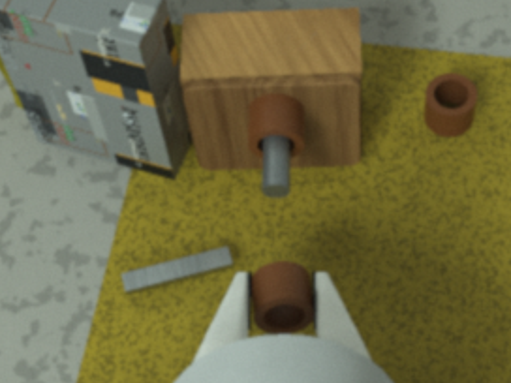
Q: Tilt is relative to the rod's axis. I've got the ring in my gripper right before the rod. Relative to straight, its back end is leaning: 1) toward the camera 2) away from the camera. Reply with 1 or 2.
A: 1
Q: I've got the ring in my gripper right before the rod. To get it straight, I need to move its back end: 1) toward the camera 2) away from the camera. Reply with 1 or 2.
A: 2
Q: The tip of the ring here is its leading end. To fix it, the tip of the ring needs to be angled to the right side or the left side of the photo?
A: It needs to be angled to the right side.
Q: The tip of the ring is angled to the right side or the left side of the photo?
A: It is angled to the left side.
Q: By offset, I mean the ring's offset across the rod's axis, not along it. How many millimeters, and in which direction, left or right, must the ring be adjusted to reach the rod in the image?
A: 2 mm, left
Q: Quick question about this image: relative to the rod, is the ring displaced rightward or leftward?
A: It's displaced rightward.
